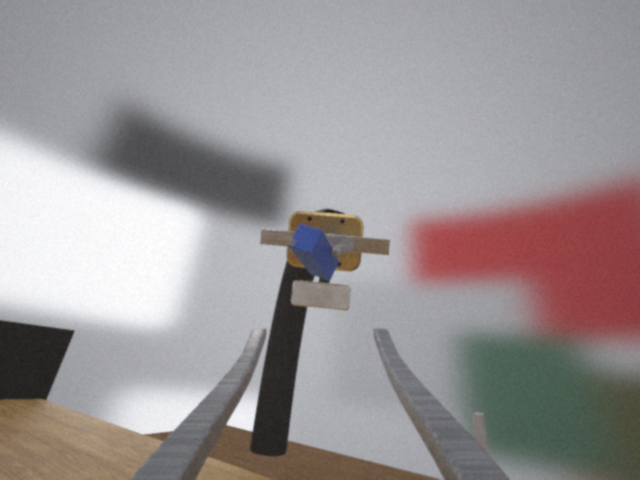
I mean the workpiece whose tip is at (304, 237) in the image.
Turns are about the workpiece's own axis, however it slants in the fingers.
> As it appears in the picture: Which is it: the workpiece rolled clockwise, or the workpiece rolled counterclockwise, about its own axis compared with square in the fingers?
clockwise

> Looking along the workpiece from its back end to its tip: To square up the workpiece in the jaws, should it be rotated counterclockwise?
no
